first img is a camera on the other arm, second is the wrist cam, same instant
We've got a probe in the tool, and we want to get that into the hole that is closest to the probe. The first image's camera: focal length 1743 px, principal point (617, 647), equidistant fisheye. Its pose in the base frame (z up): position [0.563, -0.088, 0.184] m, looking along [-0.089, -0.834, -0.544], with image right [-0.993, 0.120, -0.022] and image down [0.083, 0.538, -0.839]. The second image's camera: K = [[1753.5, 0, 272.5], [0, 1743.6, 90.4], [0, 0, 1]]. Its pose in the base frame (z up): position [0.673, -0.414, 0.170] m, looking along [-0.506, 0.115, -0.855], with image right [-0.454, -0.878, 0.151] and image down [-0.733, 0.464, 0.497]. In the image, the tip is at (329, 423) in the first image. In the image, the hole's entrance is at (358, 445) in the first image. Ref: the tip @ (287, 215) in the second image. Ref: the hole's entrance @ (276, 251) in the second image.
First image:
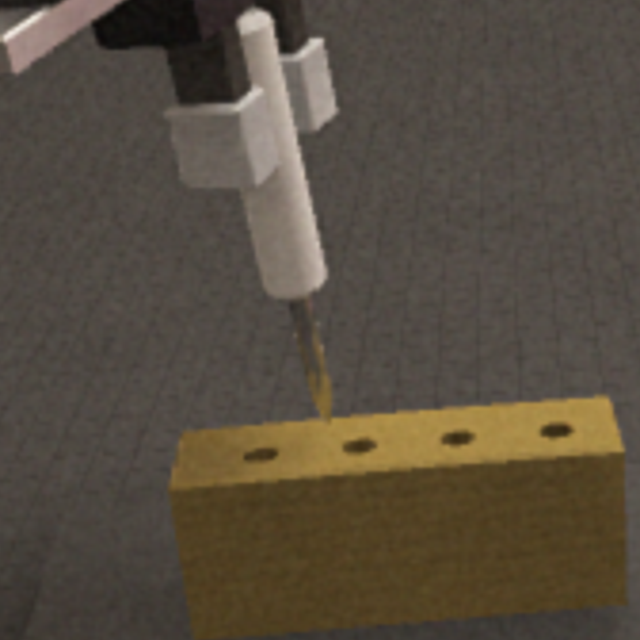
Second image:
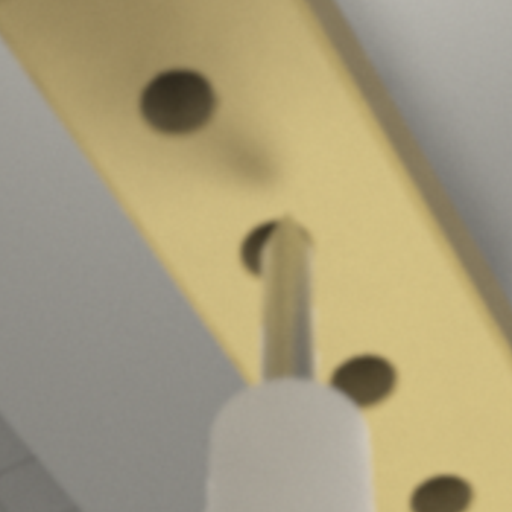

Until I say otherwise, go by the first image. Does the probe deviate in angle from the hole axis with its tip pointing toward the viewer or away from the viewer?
away

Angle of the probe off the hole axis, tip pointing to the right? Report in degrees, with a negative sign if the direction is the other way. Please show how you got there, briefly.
Tip at (329, 423)
50 mm back along its center line: (274, 189)
If it were straight, that would be at (303, 173)
The difference has a component of 30.4 px to the left
At about 5.6 px/mm, that's 30.4 / 5.6 = 5.4 mm
Its back end leans asin(5.4 / 50) = 6° that way, so its tip points to the right
Final answer: 6

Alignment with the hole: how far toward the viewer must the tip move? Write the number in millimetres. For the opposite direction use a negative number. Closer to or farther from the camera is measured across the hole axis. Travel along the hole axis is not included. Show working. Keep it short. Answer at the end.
The first image: tip at (329, 423), hole at (358, 445)
The second image: tip at (287, 215), hole at (276, 251)
Let g be the gap along the axis, d the offset away from the first image's camera, and s the offset to the right in the first image
s ≈ -5.2 mm
In the first image it looks 4.7 mm out along the axis: 0.9 g + 0.44 d = 4.7
In the second image it looks 1.8 mm across the axis (right is positive): 0.95 d + 0.32 s = 1.8
Solving: g = 3.4 mm, d = 3.6 mm
Final answer: 3.6

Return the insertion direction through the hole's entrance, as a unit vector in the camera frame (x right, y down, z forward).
[0.02, 0.84, 0.54]

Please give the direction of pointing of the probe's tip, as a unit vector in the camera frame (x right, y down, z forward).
[0.11, 0.76, 0.65]

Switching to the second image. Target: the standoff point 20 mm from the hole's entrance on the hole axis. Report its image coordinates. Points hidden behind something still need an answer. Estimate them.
(313, 390)

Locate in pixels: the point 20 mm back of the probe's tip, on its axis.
(288, 349)

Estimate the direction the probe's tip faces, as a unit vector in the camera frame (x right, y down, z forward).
[0.00, -0.47, 0.88]

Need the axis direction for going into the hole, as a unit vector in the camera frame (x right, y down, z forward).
[-0.15, -0.50, 0.85]

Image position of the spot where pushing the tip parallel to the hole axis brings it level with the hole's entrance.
(281, 194)

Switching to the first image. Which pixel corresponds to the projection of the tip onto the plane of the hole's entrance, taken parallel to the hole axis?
(331, 440)
